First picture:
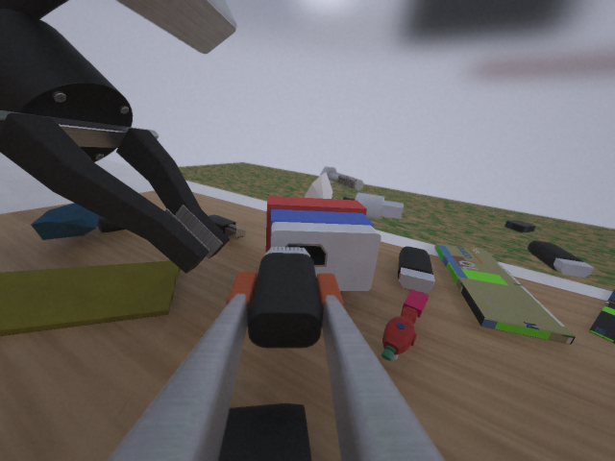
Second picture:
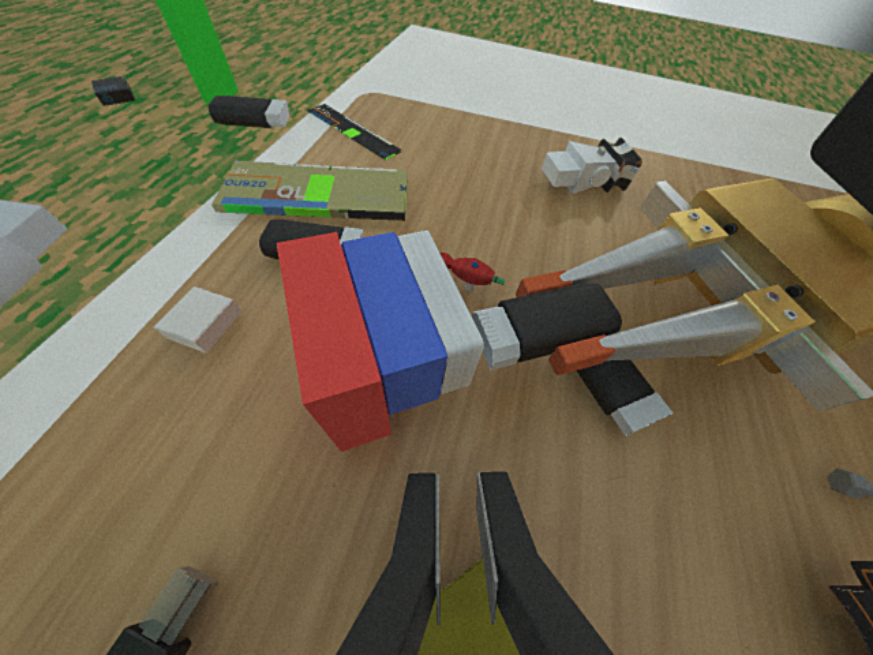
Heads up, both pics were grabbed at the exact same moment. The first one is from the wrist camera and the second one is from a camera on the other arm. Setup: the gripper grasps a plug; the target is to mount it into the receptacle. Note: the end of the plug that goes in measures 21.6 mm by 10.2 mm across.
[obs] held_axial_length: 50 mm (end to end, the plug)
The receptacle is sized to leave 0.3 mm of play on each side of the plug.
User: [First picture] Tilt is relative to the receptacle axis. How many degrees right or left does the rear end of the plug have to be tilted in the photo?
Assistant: 3° right.

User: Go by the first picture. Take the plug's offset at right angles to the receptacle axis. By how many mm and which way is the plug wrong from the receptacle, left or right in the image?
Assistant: 8.0 mm left

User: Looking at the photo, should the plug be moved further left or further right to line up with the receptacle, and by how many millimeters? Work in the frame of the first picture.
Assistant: Further right, 8.0 mm

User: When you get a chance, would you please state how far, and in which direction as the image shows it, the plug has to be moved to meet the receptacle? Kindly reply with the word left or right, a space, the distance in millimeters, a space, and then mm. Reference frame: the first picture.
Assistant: right 8.0 mm

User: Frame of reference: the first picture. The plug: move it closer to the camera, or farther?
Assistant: Farther

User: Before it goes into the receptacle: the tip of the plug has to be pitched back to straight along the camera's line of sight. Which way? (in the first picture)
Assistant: Toward the lens

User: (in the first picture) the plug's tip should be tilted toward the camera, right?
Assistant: yes
